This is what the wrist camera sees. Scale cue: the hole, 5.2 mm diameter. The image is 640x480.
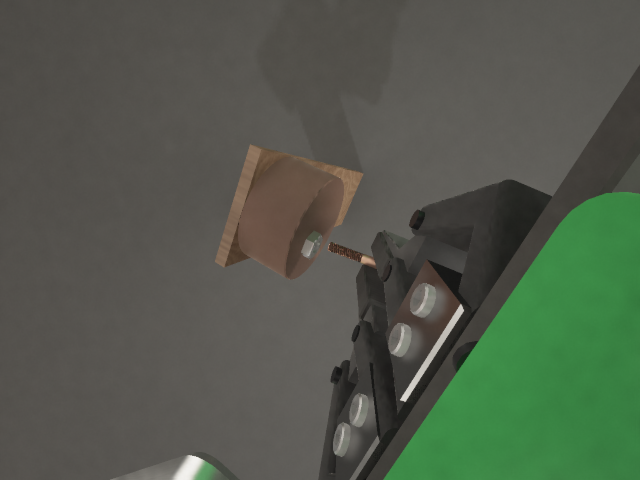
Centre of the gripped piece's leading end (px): [329, 246]
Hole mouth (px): [316, 247]
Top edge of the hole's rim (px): [319, 241]
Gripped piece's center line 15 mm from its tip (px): [364, 259]
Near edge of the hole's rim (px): [314, 246]
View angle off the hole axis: 74.8°
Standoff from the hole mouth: 4.2 mm
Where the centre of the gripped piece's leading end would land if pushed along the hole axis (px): [320, 241]
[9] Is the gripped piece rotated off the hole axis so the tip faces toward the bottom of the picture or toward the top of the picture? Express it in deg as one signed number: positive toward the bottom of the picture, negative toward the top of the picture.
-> 6.9
